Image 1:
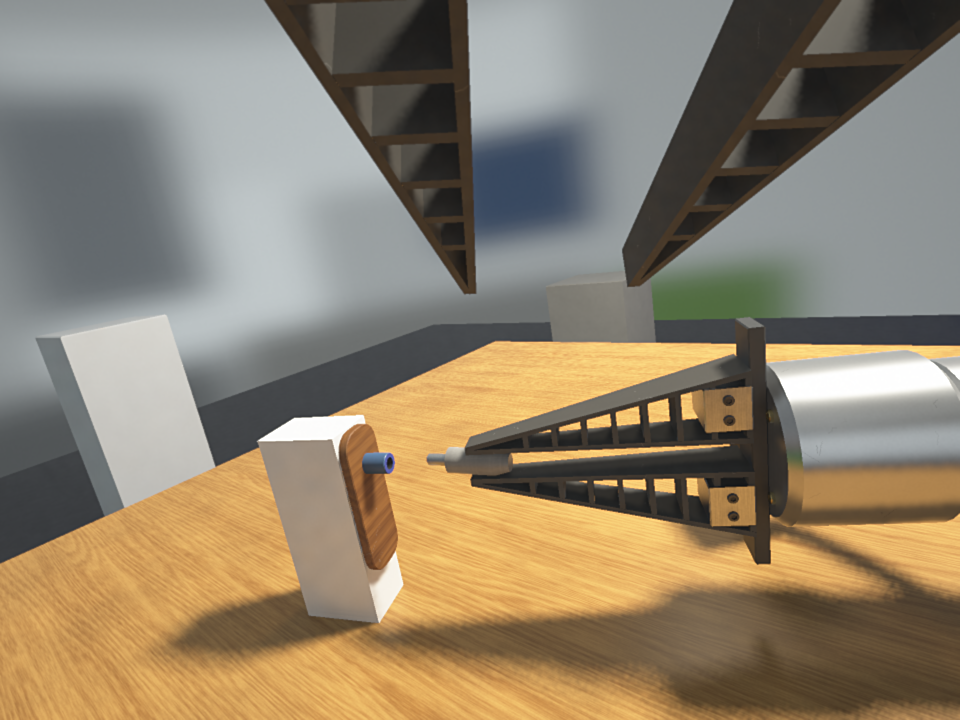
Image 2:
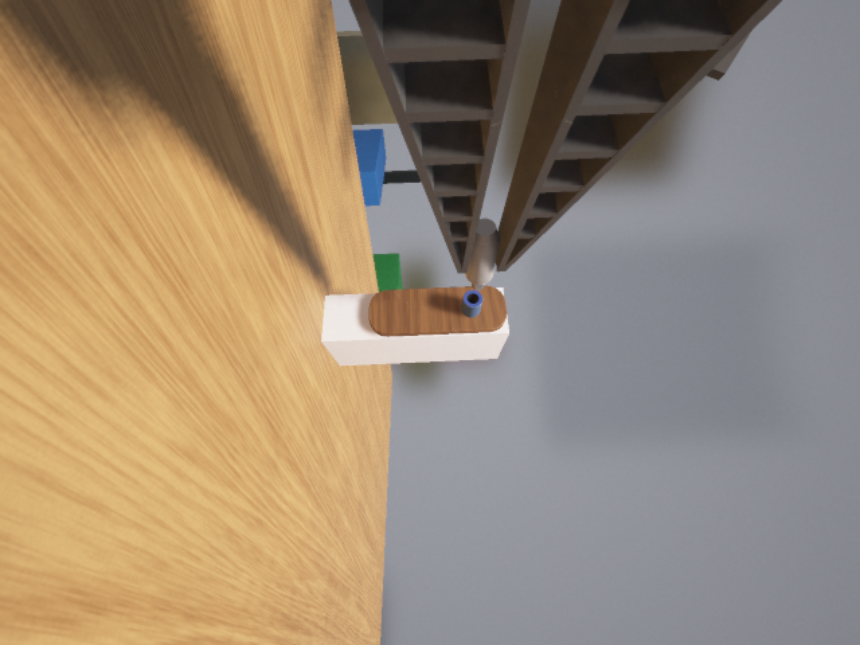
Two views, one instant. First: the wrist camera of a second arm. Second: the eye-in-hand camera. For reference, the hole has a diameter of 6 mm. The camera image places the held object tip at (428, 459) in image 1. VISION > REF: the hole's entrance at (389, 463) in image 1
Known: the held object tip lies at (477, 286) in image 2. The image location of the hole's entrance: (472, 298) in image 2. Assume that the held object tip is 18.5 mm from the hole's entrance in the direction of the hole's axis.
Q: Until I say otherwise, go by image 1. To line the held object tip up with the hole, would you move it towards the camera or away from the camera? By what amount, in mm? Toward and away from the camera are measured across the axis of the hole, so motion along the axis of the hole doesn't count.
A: Towards, 3.4 mm
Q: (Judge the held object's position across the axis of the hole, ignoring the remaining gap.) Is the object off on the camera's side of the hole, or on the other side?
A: the other side
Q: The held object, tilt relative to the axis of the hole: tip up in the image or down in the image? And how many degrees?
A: Up, 3°
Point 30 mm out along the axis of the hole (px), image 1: (448, 462)
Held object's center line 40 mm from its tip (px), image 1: (510, 462)
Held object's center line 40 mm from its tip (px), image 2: (484, 227)
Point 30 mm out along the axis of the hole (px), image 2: (479, 265)
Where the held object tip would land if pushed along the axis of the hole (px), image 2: (473, 305)
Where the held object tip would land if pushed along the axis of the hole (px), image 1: (393, 459)
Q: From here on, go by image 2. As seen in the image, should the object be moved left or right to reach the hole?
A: Left
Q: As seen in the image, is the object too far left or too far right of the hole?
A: Too far right
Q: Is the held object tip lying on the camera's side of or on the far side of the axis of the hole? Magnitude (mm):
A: Camera's side, 3.6 mm
